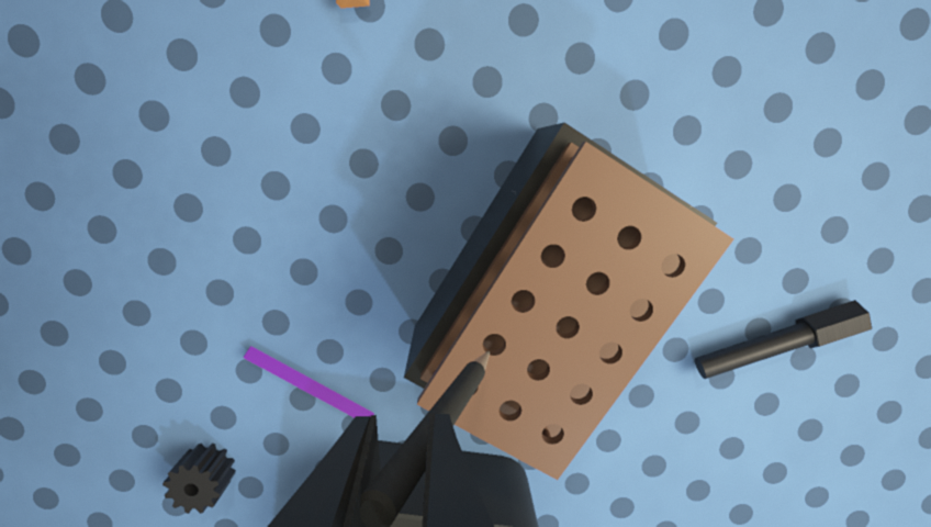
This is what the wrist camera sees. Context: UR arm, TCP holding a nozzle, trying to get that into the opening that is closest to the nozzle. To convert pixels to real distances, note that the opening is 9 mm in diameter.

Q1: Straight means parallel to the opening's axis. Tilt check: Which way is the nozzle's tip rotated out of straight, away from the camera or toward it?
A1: The tip is rotated 11° away from the camera.

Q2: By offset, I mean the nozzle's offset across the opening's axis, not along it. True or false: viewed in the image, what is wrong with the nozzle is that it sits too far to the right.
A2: False

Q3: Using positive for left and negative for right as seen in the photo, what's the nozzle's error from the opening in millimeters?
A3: +2.8 mm

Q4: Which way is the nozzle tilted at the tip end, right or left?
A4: Right

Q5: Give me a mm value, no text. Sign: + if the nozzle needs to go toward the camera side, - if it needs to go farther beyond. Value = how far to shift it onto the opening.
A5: -4.5

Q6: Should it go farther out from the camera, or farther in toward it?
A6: Farther out from the camera, 4.5 mm.

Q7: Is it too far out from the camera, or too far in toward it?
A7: Too far in toward the camera, 4.5 mm.
